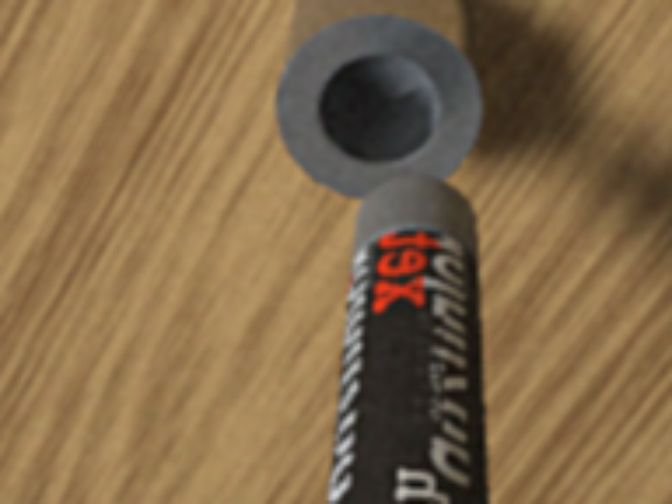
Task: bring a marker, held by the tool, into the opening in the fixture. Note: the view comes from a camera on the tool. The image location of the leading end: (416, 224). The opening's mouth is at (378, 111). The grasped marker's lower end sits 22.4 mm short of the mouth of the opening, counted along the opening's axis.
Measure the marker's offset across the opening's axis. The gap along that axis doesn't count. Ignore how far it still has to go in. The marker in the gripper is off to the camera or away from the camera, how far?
Away from the camera, 5.7 mm.
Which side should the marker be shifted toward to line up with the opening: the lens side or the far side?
the lens side
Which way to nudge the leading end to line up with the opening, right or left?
Left
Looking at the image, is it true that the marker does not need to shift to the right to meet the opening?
Yes
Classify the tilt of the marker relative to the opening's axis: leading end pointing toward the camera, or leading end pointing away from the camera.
Toward
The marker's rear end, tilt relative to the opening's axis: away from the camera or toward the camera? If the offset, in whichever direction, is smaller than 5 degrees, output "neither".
neither
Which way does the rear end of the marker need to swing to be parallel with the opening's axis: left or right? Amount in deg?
Right, 1 degree
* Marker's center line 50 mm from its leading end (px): (409, 496)
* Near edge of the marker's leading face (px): (417, 178)
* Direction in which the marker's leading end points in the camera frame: [0.02, -0.44, 0.90]
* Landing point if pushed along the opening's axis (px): (416, 147)
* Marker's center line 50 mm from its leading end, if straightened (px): (418, 472)
